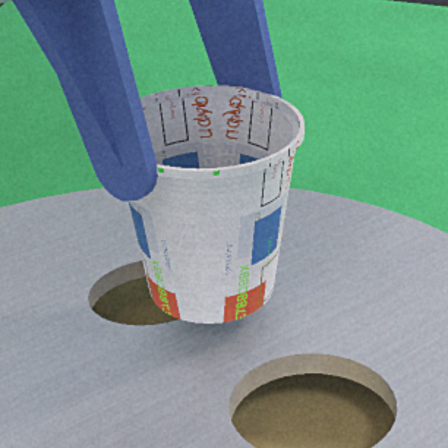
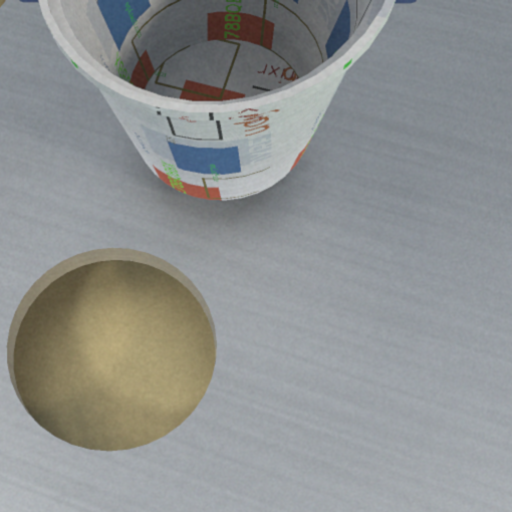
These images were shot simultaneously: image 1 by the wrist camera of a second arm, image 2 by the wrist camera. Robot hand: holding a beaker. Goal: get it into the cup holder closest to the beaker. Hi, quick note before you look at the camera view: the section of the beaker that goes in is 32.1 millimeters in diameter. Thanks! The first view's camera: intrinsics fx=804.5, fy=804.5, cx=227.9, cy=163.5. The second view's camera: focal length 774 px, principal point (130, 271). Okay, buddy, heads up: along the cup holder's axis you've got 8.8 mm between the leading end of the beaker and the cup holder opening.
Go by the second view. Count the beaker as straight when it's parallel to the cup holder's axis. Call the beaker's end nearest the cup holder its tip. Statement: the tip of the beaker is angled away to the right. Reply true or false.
true

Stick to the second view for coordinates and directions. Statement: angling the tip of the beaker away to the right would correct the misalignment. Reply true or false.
false

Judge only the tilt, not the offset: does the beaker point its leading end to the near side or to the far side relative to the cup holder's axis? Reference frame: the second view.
Far side

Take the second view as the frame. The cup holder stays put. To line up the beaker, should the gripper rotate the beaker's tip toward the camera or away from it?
Rotate the tip 6° toward the camera.

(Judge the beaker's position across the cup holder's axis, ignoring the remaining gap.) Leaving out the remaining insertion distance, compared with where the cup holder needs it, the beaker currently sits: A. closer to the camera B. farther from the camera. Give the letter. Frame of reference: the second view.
A

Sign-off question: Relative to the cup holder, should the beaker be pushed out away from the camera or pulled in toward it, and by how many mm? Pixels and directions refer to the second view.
Out away from the camera, 22.2 mm
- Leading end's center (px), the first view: (211, 283)
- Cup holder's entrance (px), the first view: (153, 289)
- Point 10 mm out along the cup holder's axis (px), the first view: (149, 257)
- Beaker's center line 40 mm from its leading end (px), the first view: (206, 145)
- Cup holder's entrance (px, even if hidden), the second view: (226, 46)
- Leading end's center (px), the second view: (221, 116)
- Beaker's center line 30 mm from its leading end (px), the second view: (217, 18)
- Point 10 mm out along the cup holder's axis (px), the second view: (228, 12)
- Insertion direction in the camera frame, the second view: [0.06, 0.37, 0.93]
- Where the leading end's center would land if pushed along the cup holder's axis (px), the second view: (219, 142)
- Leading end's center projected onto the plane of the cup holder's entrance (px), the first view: (214, 312)

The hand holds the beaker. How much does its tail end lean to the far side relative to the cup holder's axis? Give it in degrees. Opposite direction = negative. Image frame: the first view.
-7

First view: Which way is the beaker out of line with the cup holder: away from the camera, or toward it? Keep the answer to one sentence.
It is out of line toward the camera.

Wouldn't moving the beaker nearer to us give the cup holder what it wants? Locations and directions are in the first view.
No
